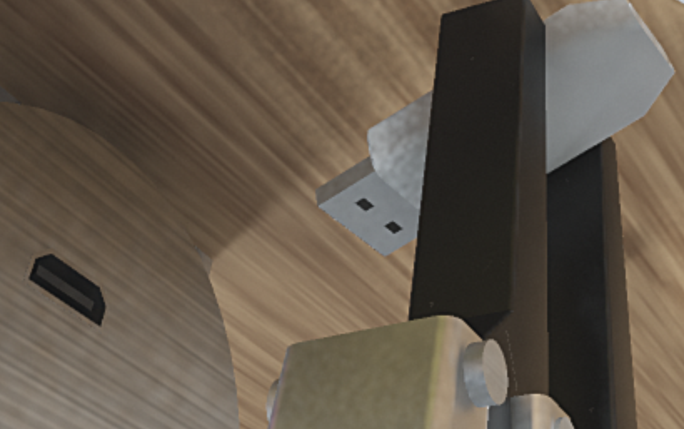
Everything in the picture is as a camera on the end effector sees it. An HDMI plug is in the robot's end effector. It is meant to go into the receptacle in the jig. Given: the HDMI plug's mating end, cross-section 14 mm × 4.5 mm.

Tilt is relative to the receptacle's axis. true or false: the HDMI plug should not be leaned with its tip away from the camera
false

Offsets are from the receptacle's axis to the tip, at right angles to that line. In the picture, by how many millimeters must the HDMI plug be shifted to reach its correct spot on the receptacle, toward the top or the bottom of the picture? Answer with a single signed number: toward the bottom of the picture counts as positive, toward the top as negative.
+0.6 mm

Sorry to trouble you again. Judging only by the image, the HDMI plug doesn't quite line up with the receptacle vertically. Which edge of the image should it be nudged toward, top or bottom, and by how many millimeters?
Bottom, 0.6 mm

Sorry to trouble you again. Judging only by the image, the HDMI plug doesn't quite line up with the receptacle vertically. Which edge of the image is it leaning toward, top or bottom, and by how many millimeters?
Top, 0.6 mm

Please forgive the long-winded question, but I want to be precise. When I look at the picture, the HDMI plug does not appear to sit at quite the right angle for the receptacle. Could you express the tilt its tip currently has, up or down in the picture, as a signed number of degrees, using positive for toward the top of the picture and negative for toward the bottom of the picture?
-18°
